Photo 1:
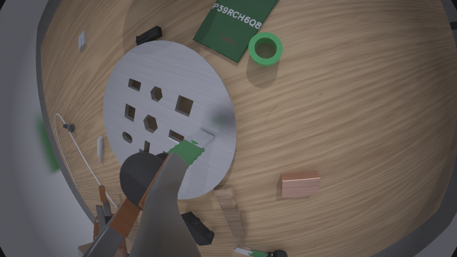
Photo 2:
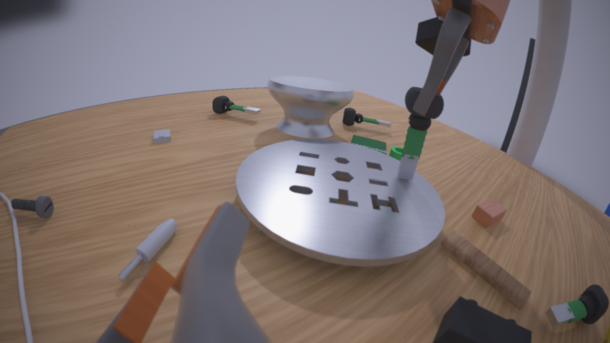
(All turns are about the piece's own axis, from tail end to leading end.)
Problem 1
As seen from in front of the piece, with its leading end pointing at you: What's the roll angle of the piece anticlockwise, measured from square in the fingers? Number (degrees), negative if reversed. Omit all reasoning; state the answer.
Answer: -28
